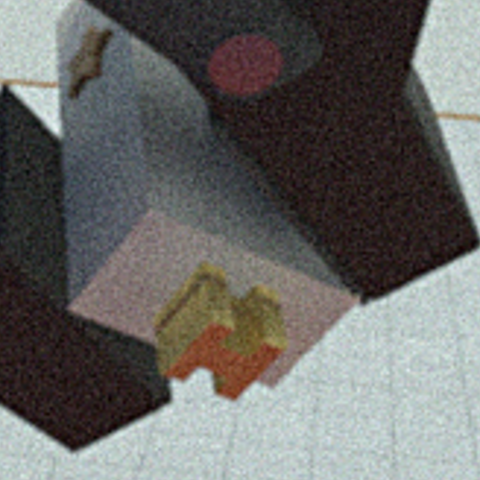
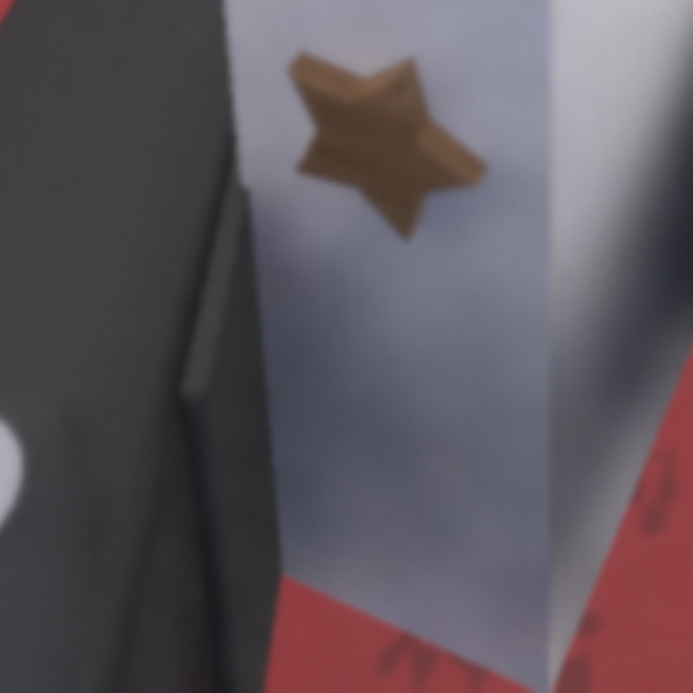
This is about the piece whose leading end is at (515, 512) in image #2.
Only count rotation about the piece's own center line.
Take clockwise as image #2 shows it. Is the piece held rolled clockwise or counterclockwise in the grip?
clockwise
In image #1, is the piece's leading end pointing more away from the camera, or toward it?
toward
